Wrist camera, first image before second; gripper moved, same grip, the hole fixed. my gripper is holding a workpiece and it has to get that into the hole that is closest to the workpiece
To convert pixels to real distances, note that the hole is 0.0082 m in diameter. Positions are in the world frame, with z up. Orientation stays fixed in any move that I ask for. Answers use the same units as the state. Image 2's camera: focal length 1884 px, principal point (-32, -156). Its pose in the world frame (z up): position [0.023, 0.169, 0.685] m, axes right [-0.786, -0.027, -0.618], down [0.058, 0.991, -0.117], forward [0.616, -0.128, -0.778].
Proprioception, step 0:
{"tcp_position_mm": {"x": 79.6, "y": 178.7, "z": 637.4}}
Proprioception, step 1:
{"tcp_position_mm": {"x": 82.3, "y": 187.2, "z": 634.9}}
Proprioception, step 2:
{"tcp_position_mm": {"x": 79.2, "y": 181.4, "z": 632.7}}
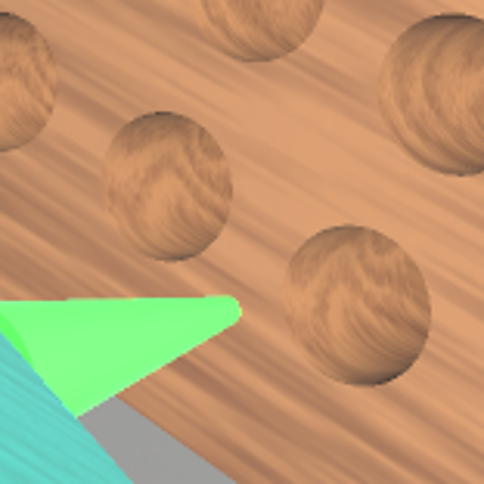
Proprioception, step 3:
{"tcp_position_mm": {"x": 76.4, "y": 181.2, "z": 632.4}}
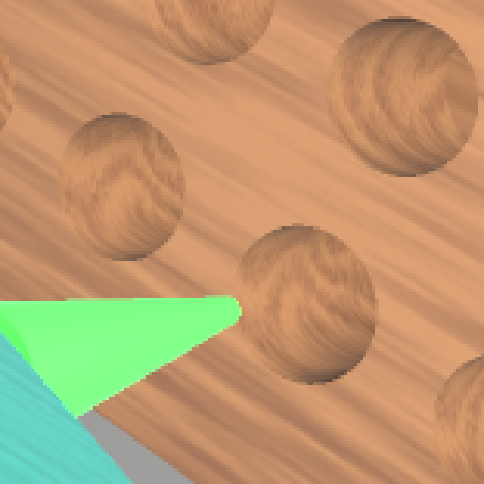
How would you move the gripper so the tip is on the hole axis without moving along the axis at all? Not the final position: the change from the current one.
{"x": -0.5, "y": 0.6, "z": -0.1}
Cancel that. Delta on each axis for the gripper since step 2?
{"x": -2.8, "y": -0.2, "z": -0.3}
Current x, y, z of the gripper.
{"x": 76.4, "y": 181.2, "z": 632.4}
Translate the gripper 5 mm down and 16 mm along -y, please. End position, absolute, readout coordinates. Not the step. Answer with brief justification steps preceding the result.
Now at {"x": 76.4, "y": 181.2, "z": 632.4}
Move by {"x": 0.0, "y": -16.0, "z": -5.0}
x: 76.4 + 0.0 = 76.4
y: 181.2 - 16.0 = 165.2
z: 632.4 - 5.0 = 627.4
Answer: {"x": 76.4, "y": 165.2, "z": 627.4}
